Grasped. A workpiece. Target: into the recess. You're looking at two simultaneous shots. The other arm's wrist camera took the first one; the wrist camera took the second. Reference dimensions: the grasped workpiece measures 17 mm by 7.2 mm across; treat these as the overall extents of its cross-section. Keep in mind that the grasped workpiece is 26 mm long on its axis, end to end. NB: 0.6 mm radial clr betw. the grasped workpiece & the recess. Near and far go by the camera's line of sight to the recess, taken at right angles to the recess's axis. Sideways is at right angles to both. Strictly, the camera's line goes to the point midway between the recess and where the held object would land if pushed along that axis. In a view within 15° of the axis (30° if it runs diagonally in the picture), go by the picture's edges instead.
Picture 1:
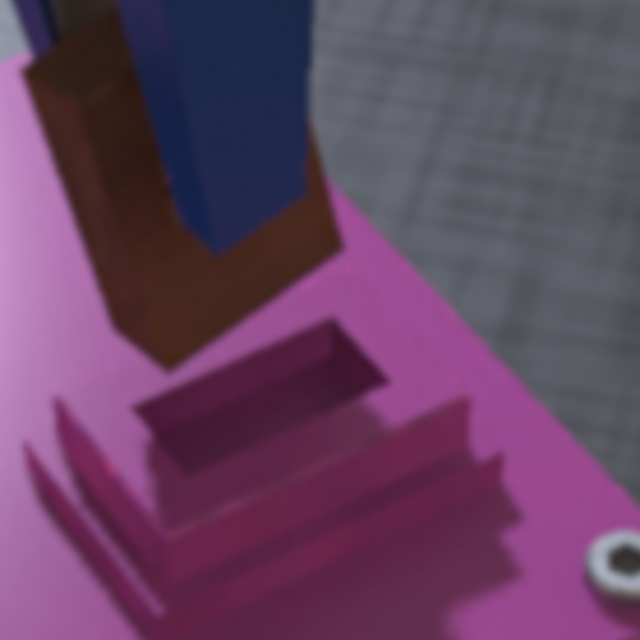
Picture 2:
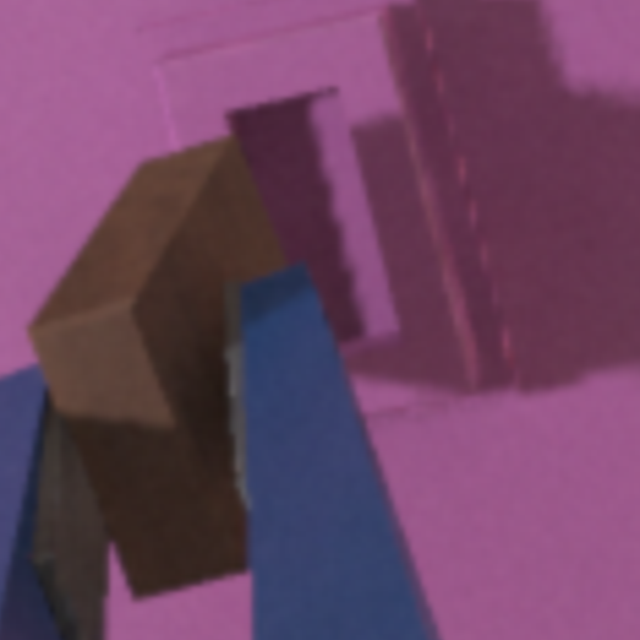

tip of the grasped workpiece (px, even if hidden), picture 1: (230, 294)
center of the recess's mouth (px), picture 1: (261, 394)
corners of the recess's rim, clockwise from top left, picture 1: (129, 406), (332, 315), (392, 382), (185, 477)
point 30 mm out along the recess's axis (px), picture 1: (255, 86)
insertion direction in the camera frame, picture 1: [0.03, 0.64, 0.77]
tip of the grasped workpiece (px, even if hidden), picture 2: (234, 260)
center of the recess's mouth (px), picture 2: (312, 227)
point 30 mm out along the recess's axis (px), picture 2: (252, 348)
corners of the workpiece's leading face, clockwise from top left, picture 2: (150, 164), (232, 138), (320, 357), (237, 380)
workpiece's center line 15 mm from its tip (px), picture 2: (180, 363)
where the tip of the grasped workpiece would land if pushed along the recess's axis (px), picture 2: (248, 237)
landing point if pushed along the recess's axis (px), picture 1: (232, 356)

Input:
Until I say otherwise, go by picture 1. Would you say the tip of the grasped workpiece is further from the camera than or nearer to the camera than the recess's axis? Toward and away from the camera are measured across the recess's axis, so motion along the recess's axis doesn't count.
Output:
further

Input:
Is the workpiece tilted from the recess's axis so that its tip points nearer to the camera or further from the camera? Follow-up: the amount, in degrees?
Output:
2 deg nearer

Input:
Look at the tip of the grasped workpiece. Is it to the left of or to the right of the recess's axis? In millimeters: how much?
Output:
2 mm left

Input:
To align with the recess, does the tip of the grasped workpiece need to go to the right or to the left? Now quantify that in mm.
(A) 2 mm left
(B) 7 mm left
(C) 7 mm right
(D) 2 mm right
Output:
D

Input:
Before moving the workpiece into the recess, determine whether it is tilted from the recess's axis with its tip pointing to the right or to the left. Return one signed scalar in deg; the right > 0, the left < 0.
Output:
12

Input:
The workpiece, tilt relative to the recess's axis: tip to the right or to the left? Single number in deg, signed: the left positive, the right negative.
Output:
-12

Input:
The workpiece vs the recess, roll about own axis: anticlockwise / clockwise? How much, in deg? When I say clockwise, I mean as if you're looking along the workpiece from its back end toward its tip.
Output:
6 deg anticlockwise

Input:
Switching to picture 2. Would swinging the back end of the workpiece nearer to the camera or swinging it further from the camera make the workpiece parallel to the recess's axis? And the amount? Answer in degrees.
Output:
12 deg nearer
